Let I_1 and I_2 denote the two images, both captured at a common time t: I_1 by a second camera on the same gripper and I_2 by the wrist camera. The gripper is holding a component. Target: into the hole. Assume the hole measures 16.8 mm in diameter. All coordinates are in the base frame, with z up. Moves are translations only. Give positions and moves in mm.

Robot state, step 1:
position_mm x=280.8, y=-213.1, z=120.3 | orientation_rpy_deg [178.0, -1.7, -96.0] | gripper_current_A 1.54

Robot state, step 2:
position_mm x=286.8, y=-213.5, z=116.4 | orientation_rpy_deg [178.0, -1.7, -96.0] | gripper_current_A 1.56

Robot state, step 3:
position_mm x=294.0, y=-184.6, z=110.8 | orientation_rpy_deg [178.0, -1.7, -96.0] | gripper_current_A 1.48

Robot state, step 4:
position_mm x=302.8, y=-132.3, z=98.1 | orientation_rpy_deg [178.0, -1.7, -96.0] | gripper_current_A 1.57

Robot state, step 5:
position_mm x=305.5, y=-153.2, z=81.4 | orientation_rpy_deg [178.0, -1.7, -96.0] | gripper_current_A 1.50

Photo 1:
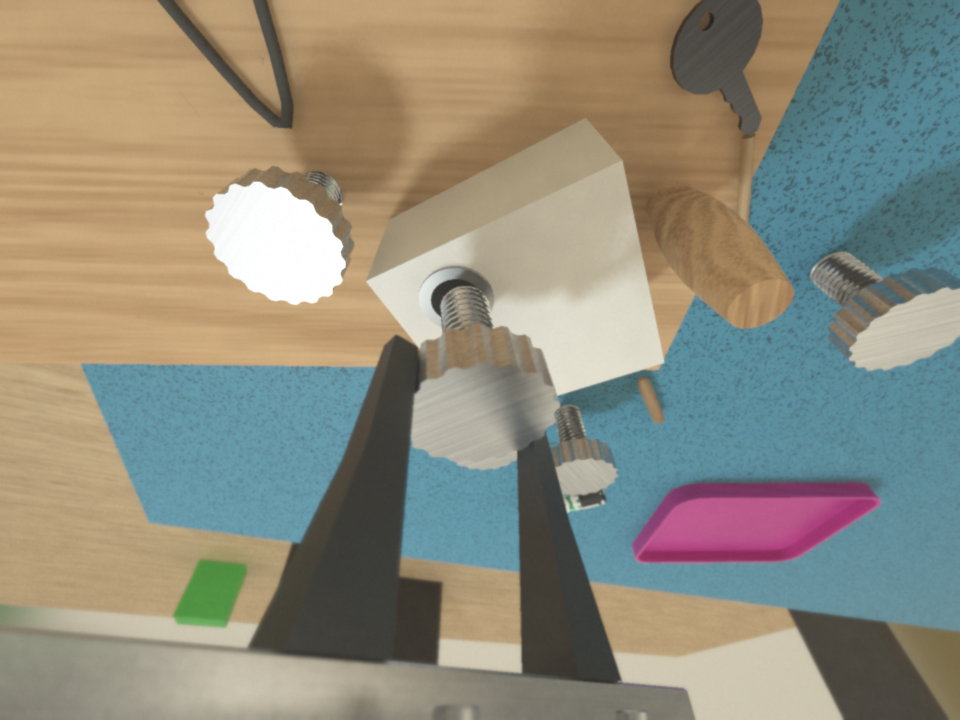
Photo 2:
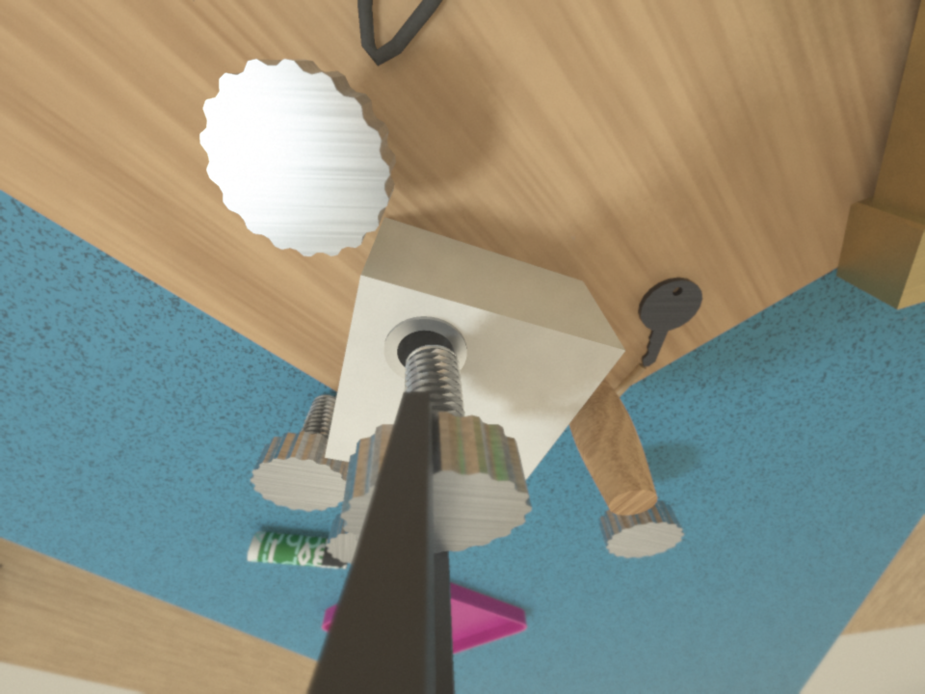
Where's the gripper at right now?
x=305.5, y=-153.2, z=81.4
